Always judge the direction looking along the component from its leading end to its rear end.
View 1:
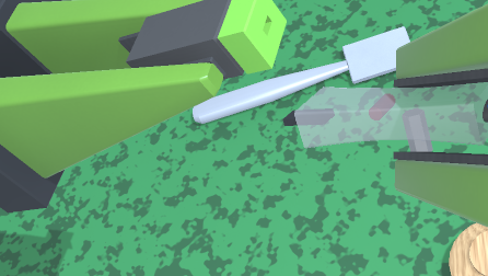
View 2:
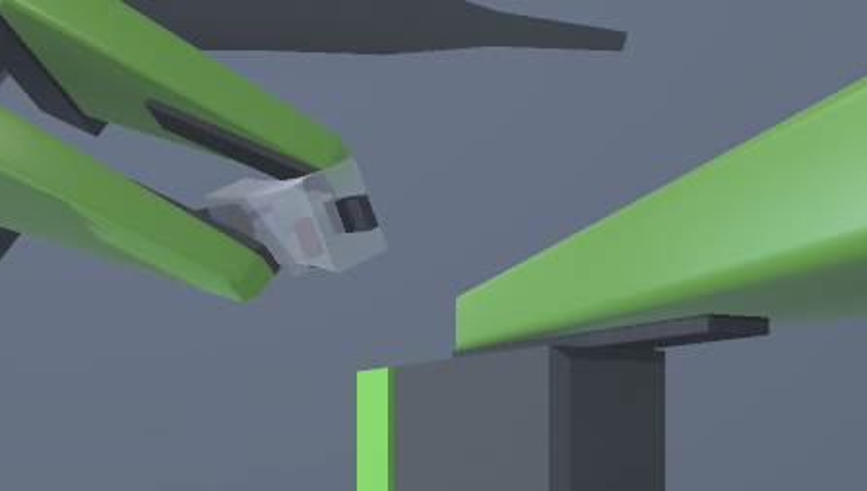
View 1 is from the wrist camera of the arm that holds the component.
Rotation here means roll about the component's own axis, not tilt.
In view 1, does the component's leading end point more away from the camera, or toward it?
Away
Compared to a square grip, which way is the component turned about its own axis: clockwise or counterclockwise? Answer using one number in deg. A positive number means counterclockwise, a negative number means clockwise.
-27
